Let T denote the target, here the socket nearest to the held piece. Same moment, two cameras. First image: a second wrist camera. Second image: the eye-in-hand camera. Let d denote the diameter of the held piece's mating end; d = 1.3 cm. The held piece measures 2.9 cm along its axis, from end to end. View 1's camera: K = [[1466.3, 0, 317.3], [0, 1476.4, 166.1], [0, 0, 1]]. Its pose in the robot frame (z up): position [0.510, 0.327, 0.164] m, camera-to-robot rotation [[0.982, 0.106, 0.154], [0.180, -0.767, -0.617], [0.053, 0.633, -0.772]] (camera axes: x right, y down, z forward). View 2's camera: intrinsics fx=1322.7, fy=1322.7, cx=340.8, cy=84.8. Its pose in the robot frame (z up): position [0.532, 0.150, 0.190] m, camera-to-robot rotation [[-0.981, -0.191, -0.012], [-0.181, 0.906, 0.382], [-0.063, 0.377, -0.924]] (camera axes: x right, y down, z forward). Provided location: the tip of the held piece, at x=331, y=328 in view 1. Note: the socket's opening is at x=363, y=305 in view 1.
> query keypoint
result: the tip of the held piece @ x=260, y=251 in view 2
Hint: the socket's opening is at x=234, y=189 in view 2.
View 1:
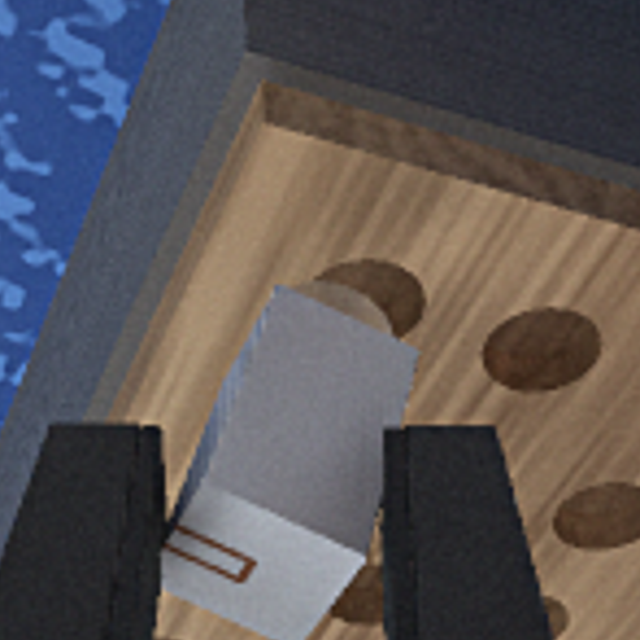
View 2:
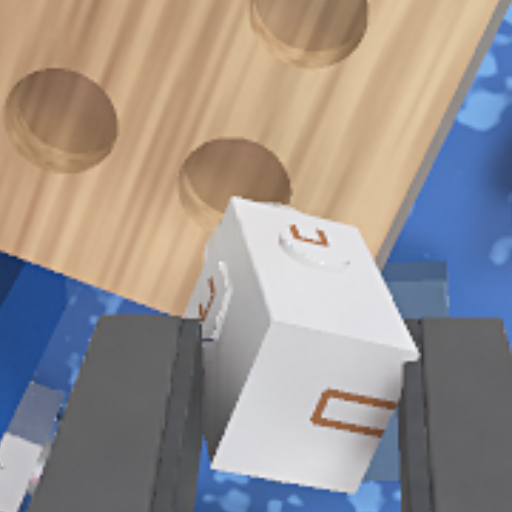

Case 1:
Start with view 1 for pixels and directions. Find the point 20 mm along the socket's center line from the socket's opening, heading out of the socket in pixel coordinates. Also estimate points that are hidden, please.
x=379, y=456
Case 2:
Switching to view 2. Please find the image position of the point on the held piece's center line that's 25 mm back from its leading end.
x=305, y=382
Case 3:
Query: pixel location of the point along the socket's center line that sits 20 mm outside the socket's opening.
x=207, y=278
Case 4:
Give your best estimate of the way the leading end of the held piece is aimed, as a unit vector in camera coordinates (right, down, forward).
[-0.23, -0.38, 0.90]
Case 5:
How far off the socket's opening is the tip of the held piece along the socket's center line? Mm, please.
7.1 mm
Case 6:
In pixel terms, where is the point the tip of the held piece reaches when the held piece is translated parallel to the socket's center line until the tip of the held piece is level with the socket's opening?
x=267, y=221
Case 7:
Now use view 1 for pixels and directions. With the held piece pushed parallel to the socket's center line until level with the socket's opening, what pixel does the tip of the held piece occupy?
x=327, y=278
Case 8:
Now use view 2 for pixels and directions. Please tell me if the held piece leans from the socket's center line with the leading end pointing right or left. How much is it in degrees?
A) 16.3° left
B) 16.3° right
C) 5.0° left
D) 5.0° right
A
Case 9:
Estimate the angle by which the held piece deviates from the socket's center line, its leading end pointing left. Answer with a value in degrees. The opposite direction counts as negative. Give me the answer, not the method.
16.3
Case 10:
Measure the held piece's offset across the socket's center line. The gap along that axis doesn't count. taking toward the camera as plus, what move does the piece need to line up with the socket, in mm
+3.0 mm
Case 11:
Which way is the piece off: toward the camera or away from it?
Away from the camera, 3.0 mm.
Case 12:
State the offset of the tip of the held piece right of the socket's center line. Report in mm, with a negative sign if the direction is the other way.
4.8
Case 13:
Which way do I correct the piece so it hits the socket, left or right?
left
